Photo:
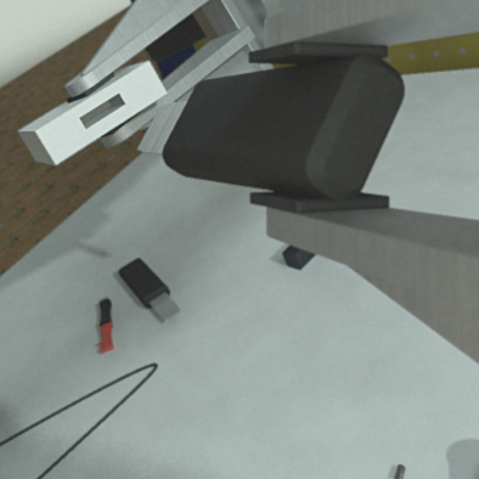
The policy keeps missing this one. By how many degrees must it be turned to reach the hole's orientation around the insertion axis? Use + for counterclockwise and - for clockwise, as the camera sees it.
-29°
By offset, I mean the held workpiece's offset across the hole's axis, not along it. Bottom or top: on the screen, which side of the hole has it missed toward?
bottom
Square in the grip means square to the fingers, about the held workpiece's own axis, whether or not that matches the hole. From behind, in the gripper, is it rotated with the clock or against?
with
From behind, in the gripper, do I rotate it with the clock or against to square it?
against
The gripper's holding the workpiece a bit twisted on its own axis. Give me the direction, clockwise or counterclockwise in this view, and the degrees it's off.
Clockwise, 30°
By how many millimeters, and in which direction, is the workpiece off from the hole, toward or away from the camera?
7.0 mm toward the camera
